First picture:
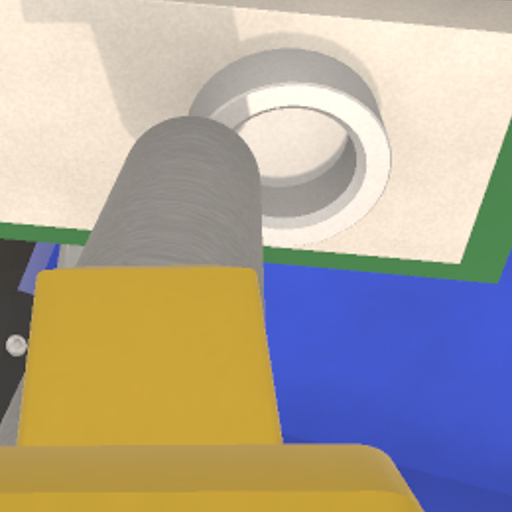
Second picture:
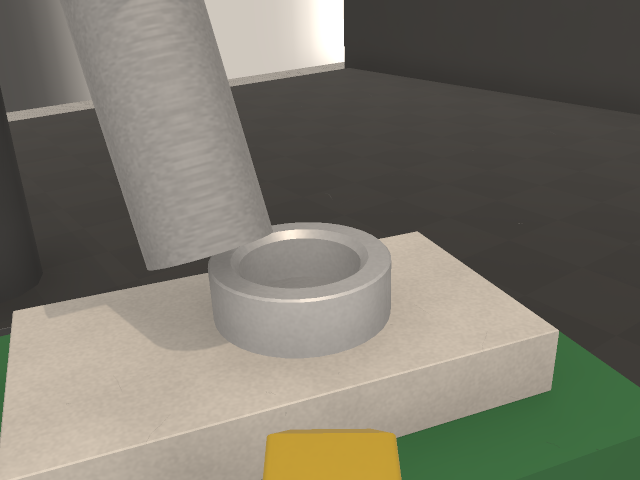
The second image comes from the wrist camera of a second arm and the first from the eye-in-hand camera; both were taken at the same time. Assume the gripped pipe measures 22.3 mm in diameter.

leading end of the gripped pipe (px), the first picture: (190, 183)
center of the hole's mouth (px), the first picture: (288, 170)
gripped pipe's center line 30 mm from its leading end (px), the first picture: (177, 247)
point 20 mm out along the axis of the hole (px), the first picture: (303, 250)
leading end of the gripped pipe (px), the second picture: (211, 249)
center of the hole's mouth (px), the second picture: (299, 255)
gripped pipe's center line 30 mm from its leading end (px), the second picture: (157, 78)
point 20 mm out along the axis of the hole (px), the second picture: (293, 150)
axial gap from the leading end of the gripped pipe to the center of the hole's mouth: 4.9 mm
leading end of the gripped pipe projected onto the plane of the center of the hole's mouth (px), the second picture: (214, 275)
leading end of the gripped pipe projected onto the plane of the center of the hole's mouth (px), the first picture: (190, 165)

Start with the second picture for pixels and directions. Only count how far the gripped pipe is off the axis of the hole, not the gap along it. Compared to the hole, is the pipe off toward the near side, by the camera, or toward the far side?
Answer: Toward the near side, 4.9 mm.

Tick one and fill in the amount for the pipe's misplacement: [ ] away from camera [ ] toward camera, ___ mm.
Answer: Toward camera, 4.9 mm

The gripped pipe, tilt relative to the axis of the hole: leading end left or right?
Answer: right

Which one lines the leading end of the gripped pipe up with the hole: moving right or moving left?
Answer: right

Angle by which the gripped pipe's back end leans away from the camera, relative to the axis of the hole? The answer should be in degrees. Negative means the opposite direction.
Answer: +18.1

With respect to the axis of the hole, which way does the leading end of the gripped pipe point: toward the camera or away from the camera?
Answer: toward
